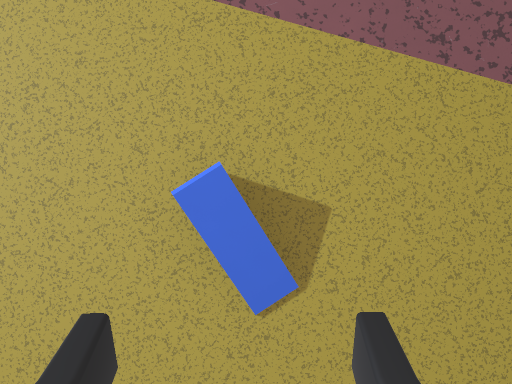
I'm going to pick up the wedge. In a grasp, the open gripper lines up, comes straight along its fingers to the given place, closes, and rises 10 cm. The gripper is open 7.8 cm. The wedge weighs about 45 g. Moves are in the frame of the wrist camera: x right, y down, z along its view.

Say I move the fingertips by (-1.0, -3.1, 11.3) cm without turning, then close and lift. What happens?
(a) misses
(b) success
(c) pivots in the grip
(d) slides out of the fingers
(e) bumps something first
b

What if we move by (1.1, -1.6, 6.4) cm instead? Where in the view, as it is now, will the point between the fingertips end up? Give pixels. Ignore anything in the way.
(264, 263)

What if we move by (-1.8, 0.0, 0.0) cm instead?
(178, 342)

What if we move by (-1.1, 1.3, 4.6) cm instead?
(213, 337)

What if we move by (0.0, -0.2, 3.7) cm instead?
(237, 308)

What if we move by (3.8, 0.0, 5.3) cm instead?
(325, 303)
